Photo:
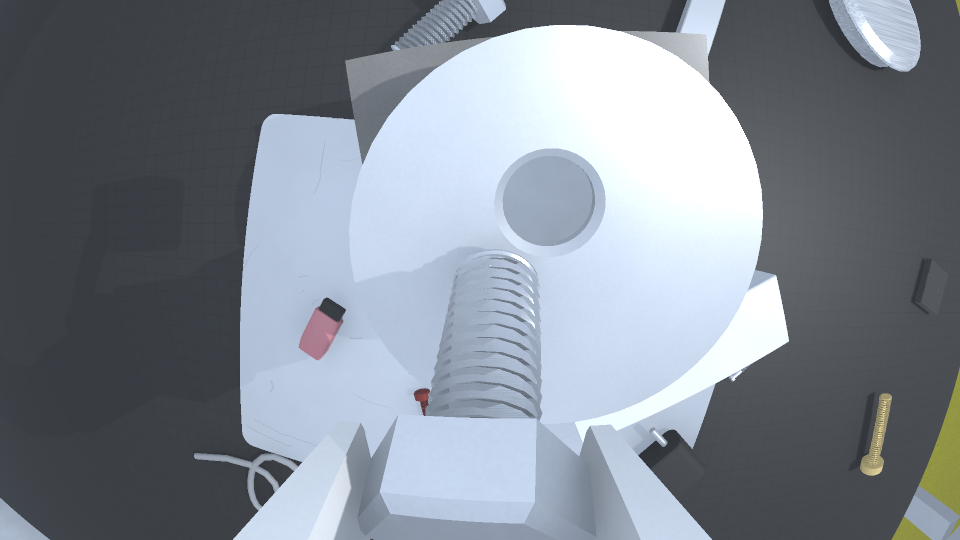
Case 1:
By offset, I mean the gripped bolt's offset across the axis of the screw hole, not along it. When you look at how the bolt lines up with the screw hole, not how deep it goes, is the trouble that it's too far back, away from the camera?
Yes
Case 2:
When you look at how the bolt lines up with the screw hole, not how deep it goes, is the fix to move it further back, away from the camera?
No
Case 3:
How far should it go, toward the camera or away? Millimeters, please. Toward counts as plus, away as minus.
+13.1 mm
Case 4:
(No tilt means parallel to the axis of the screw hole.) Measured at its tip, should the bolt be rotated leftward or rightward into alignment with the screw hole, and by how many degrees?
Leftward, 9°
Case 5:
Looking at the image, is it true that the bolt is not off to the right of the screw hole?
Yes
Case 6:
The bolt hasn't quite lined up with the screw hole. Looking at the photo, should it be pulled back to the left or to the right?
It should be pulled back to the right.
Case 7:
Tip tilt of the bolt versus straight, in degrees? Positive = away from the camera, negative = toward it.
-12°
